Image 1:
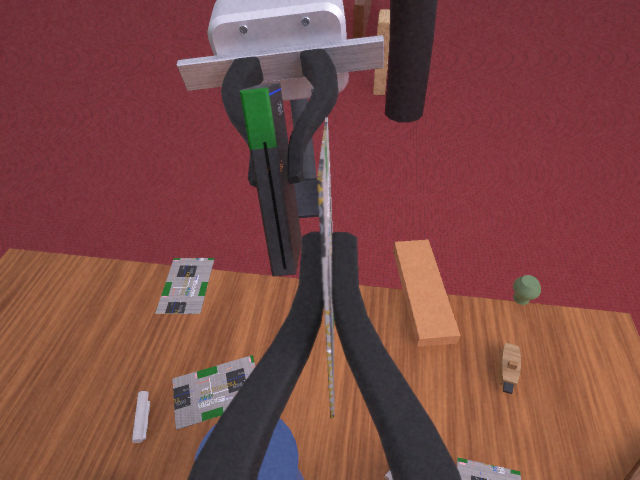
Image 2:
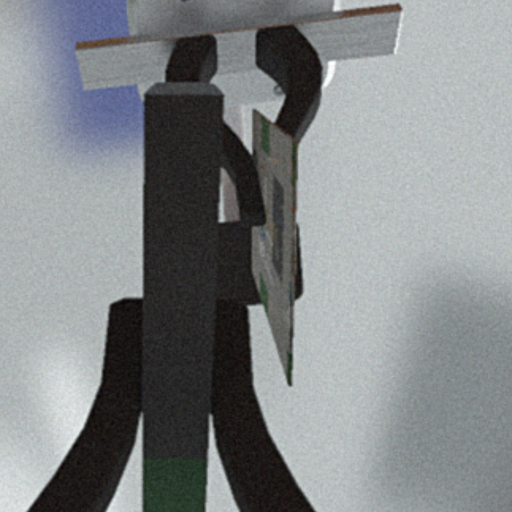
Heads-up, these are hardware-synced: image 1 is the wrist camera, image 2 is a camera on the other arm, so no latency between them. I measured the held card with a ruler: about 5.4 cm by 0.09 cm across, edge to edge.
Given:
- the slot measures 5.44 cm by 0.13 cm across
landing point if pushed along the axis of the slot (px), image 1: (329, 186)
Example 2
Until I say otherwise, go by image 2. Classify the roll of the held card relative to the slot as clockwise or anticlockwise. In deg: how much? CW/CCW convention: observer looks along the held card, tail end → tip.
3.4° clockwise
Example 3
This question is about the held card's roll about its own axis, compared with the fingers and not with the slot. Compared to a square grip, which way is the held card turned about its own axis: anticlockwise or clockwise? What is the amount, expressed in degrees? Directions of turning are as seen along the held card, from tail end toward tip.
3.4° anticlockwise
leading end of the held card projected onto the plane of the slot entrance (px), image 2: (296, 279)
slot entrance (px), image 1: (275, 209)
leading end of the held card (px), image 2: (293, 272)
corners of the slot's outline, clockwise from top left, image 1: (263, 145), (266, 144), (286, 267), (283, 267)
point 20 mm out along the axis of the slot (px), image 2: (185, 219)
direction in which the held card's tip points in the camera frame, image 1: [0.02, -0.39, 0.92]
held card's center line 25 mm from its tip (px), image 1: (329, 211)
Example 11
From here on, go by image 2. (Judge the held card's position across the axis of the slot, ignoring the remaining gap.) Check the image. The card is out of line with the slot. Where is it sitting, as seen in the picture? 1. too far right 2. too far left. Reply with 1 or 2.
1
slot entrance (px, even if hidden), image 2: (185, 242)
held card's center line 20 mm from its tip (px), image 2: (280, 246)
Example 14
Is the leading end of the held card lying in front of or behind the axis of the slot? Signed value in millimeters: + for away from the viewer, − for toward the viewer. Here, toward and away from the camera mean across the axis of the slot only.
13.9
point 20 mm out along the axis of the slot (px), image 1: (268, 227)
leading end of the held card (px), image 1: (329, 189)
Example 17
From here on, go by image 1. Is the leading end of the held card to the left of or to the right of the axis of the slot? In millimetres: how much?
19.2 mm right
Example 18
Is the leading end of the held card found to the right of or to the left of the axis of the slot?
right
